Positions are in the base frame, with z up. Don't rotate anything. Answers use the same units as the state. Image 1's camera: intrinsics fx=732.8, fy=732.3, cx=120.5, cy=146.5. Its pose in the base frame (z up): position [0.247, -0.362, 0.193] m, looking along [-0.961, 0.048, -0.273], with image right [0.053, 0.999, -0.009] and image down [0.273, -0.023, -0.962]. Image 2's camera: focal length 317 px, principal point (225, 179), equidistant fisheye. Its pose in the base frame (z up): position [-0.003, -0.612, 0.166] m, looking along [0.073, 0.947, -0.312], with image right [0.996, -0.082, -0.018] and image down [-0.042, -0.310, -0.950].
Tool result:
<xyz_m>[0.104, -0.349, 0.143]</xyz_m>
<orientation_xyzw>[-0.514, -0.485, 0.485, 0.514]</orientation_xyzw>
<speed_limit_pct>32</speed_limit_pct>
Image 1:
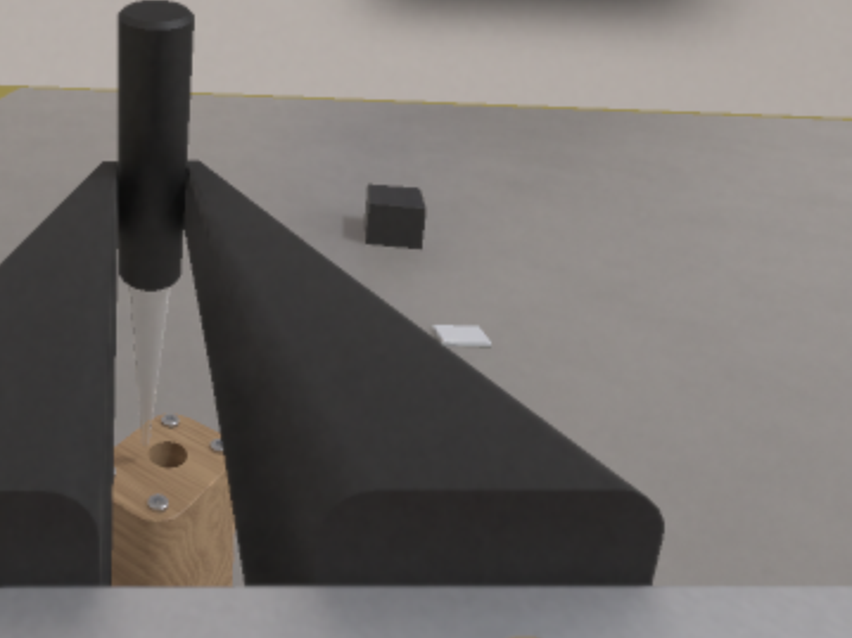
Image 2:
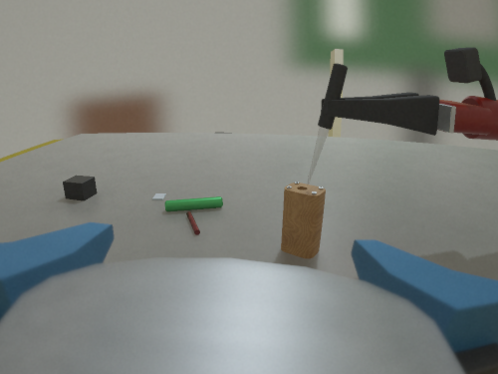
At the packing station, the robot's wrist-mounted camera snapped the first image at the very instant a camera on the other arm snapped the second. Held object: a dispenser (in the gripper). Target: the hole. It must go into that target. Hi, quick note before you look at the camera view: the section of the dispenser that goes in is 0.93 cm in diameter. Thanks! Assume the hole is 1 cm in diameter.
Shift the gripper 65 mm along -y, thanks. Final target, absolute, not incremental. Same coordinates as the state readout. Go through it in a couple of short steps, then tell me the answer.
Now at [0.104, -0.349, 0.143]
Move by [0.000, -0.065, 0.000]
x: 0.104 + 0.000 = 0.104
y: -0.349 - 0.065 = -0.414
z: 0.143 + 0.000 = 0.143
Answer: [0.104, -0.414, 0.143]
